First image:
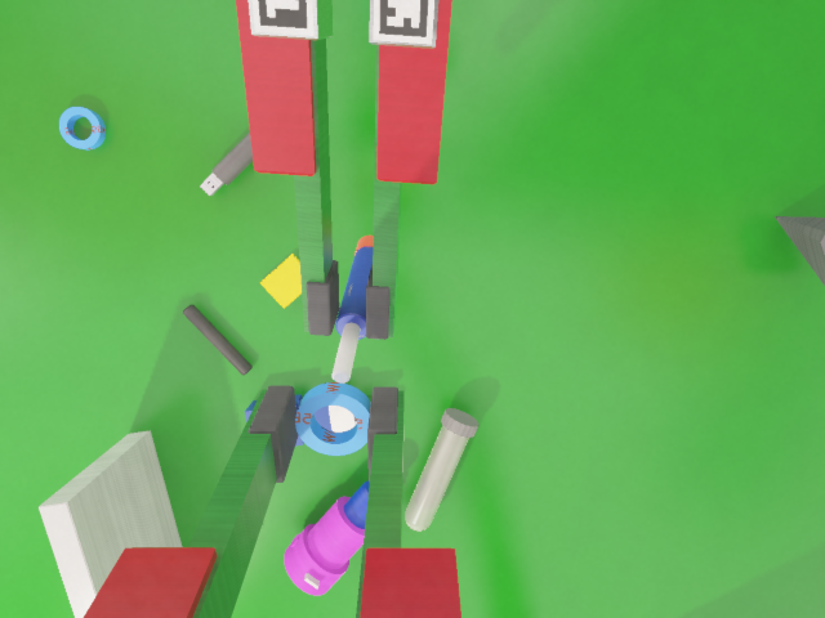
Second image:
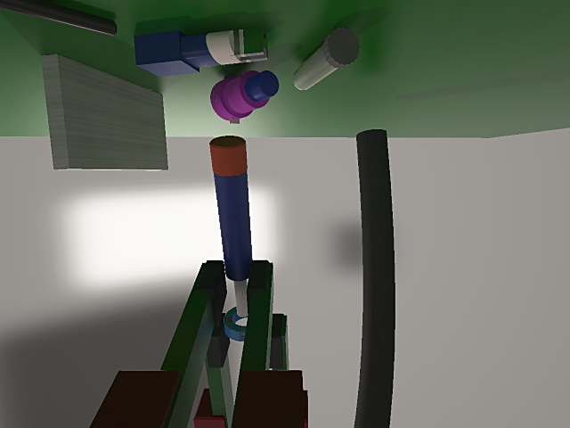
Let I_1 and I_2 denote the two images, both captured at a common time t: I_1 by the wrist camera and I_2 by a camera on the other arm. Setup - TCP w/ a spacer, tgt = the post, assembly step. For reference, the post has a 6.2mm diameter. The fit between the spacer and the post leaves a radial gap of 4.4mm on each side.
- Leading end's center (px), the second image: (246, 316)
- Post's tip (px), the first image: (340, 378)
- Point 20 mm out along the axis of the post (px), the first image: (329, 424)

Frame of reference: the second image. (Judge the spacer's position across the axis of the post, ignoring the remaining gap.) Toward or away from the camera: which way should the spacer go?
Toward the camera

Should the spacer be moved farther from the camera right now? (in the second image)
No
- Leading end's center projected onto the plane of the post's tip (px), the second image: (245, 304)
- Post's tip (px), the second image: (243, 313)
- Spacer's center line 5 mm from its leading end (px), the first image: (334, 423)
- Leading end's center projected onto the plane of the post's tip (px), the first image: (341, 392)
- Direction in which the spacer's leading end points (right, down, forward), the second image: [-0.02, -0.94, -0.34]
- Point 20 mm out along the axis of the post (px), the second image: (245, 339)
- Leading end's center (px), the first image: (336, 413)

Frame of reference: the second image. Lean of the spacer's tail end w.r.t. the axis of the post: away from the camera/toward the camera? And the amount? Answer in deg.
11 degrees toward

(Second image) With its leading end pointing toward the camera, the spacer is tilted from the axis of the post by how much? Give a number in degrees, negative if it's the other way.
-11
